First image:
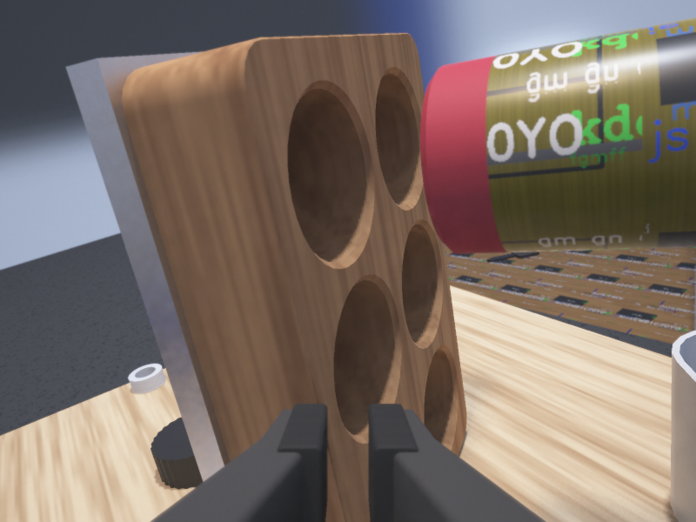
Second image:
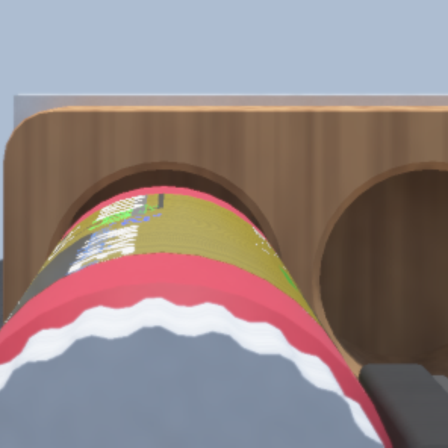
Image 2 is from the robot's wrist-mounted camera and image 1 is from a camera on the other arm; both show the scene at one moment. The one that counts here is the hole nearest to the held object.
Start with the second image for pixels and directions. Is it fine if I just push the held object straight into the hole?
Yes. It's lined up and straight, so slide it straight in.
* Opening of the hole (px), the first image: [337, 176]
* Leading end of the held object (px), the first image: [447, 162]
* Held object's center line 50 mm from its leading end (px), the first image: [657, 140]
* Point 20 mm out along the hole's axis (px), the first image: [399, 169]
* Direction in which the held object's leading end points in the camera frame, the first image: [-0.90, 0.02, 0.44]
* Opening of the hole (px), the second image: [164, 281]
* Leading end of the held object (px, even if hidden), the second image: [163, 310]
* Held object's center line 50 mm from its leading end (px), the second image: [163, 381]
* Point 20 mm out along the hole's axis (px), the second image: [164, 299]
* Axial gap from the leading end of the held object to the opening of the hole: 34.0 mm
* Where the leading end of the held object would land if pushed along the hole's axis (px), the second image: [163, 279]
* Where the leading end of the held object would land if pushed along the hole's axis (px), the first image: [337, 174]

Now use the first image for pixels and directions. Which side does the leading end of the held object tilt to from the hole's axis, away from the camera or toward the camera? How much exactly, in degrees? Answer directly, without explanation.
0°
